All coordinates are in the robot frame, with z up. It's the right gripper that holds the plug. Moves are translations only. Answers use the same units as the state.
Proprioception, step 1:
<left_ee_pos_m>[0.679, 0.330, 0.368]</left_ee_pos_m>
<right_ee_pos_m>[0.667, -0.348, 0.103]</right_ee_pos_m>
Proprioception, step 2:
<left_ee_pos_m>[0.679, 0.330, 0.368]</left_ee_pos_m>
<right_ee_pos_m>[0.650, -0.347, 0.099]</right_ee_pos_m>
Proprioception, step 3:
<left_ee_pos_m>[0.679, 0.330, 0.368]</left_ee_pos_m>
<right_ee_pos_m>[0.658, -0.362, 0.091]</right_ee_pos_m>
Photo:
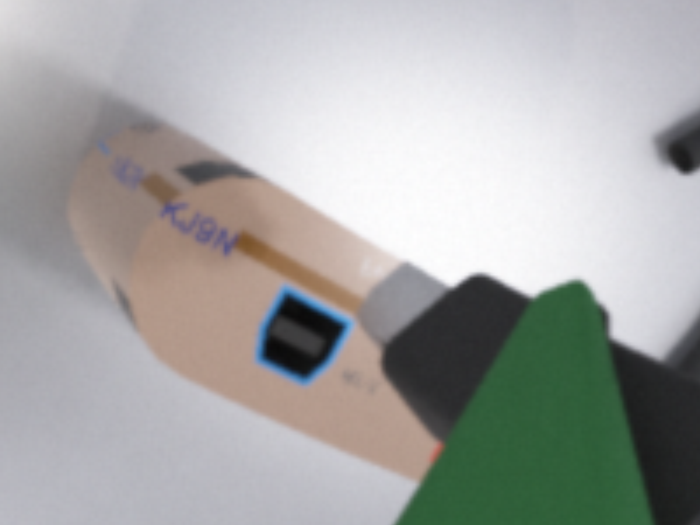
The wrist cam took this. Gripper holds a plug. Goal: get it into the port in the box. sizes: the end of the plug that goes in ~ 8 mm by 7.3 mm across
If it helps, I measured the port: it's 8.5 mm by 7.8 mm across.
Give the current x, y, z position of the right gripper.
[0.658, -0.362, 0.091]
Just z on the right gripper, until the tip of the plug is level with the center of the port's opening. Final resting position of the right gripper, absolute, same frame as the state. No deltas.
[0.658, -0.362, 0.073]
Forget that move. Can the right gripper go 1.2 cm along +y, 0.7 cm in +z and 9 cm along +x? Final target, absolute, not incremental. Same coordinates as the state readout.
[0.748, -0.350, 0.098]
